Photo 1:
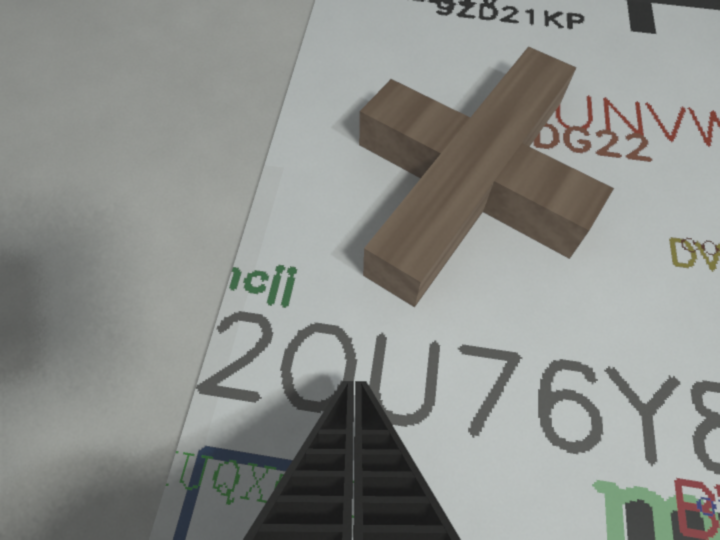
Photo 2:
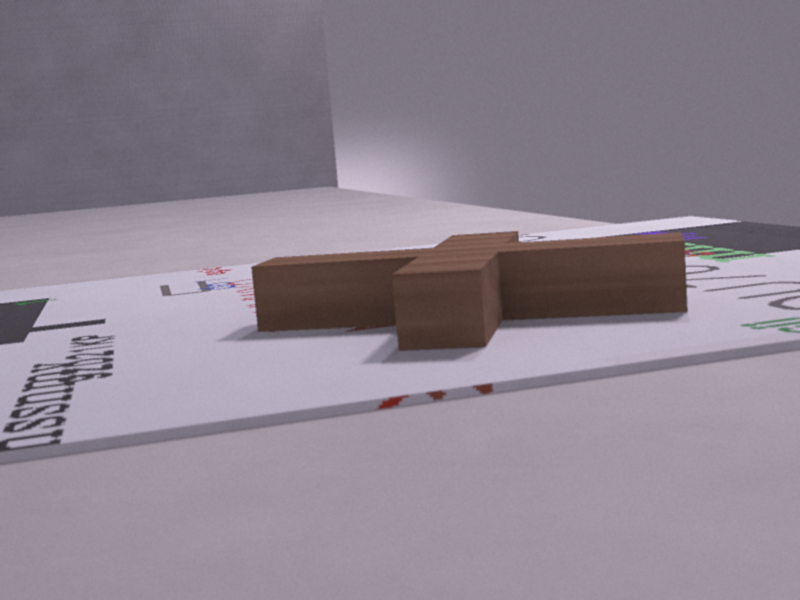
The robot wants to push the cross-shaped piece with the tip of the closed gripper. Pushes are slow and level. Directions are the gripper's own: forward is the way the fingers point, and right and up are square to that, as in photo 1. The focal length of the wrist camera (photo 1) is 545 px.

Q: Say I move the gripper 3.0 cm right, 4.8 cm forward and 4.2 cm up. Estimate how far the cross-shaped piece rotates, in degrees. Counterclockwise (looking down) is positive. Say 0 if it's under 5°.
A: 0
